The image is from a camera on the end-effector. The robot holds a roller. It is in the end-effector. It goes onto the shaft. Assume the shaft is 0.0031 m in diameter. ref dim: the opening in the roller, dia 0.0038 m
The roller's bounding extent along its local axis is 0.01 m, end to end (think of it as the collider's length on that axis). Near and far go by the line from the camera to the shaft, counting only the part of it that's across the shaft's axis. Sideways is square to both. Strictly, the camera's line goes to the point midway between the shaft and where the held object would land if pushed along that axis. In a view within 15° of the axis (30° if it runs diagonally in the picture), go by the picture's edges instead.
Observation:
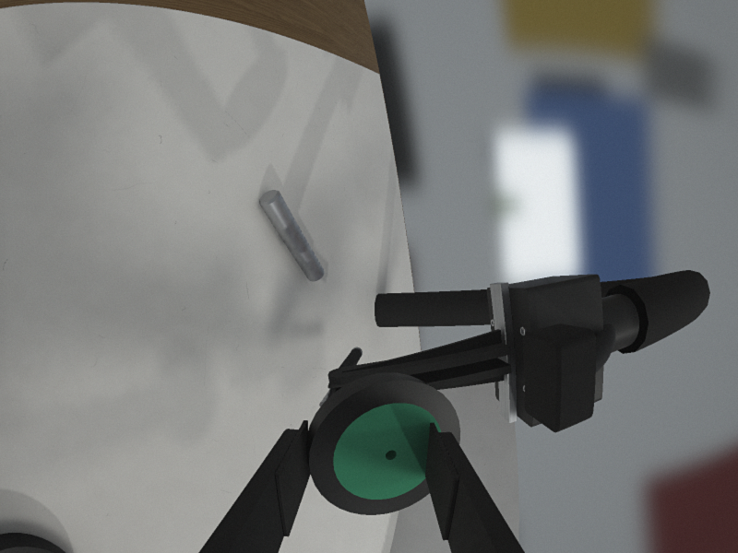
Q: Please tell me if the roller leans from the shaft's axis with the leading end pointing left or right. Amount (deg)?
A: 21° left
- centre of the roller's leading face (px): (380, 441)
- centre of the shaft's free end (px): (322, 404)
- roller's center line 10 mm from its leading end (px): (390, 455)
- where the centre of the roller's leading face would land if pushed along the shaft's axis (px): (385, 404)

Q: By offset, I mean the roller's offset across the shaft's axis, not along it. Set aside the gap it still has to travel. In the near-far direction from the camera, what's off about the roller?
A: It's too near the camera.
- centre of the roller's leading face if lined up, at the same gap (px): (299, 439)

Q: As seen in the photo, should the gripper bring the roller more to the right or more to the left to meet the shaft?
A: It should bring it more to the left.

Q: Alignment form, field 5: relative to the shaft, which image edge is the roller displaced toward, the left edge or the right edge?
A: Right edge

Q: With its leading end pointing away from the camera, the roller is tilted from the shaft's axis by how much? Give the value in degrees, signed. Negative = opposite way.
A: 8
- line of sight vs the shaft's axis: 26°
